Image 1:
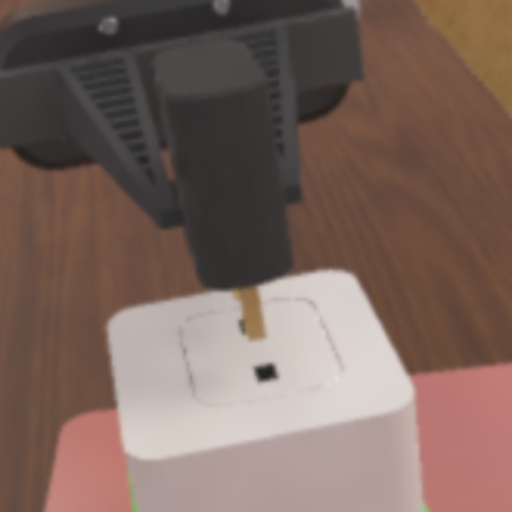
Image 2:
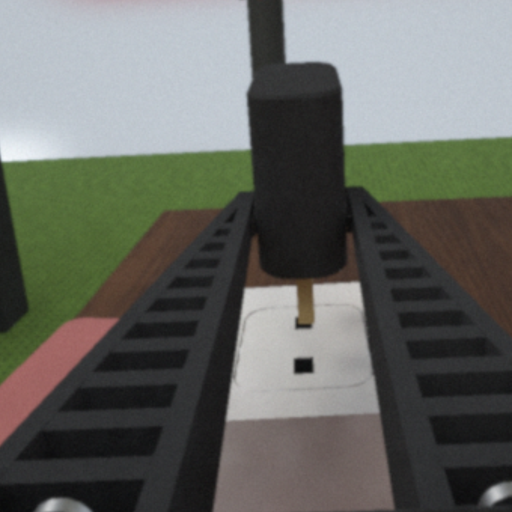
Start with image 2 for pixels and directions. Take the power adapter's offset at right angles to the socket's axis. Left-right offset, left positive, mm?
-1.6 mm
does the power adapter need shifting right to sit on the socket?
no
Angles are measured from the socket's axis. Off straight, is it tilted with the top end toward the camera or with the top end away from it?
Top toward
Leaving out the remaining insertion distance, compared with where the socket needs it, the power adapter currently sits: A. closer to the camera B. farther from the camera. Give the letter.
B
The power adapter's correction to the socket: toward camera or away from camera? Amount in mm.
Toward camera, 3.6 mm.
